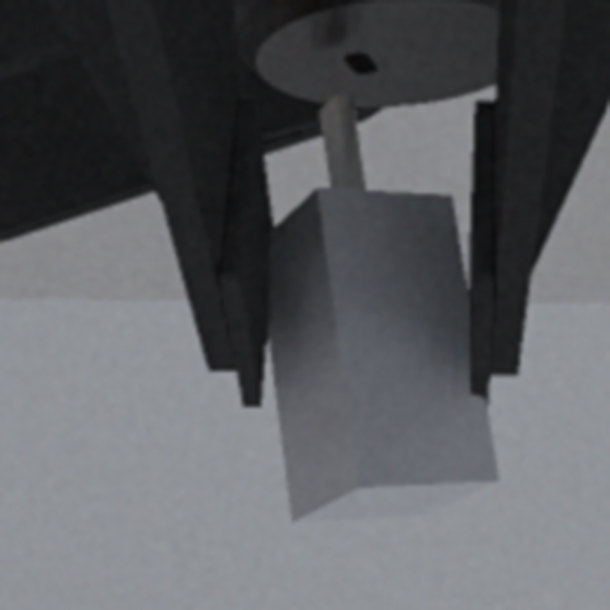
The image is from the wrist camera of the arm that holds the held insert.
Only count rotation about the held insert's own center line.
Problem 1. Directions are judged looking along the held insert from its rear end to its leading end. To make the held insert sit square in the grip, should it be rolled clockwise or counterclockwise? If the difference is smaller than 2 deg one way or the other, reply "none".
counterclockwise
